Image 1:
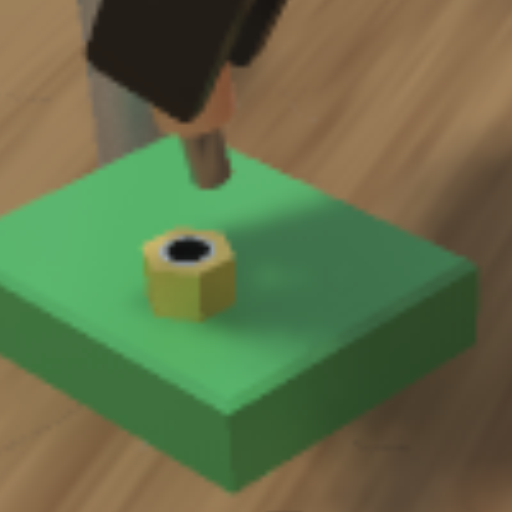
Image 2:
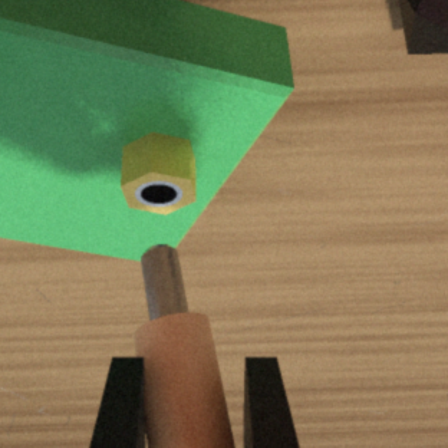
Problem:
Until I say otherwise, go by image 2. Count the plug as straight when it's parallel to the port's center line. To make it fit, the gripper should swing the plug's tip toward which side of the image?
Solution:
Right
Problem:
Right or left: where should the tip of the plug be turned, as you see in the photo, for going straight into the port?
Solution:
right
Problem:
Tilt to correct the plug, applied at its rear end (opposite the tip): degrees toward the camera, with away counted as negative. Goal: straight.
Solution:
4°
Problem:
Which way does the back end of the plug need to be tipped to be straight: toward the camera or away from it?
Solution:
The back end needs to be tipped toward the camera.
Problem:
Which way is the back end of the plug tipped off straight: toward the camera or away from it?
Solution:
The back end is tipped away from the camera.
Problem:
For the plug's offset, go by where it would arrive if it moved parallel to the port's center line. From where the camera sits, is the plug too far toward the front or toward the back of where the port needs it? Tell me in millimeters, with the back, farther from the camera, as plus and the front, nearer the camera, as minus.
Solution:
-5 mm
